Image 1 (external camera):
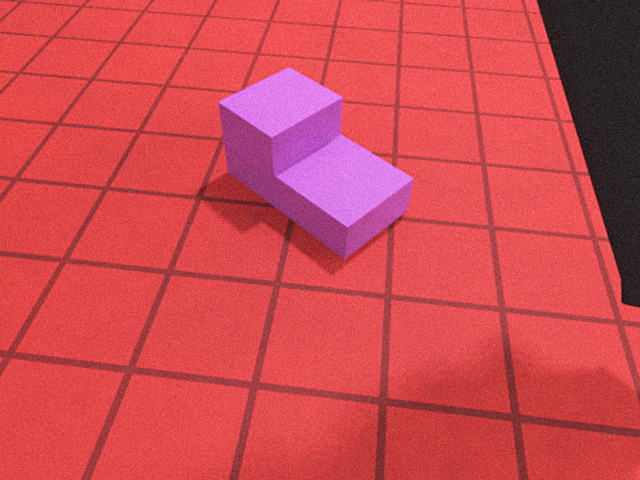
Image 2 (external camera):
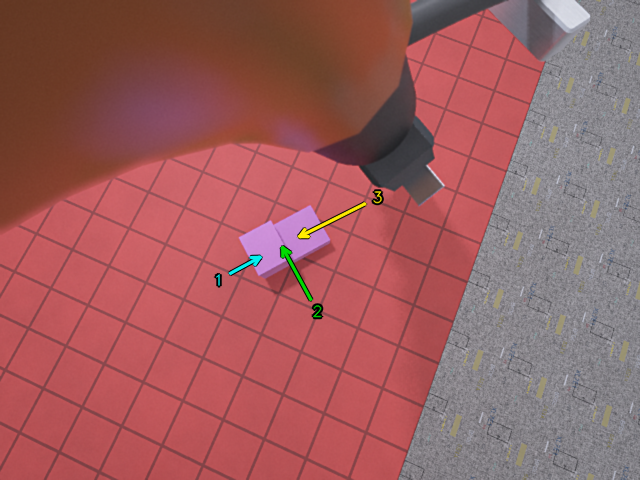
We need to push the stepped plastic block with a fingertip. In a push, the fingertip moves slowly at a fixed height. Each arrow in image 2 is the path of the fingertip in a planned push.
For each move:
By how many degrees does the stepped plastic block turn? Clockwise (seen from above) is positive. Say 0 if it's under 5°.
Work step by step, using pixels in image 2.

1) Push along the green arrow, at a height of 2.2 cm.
Center of mass: [281, 244]
Path: [310, 299] to [282, 247]
The line of the push goes through the center of mass.
That leaves almost no lever to turn it.
Answer: 0
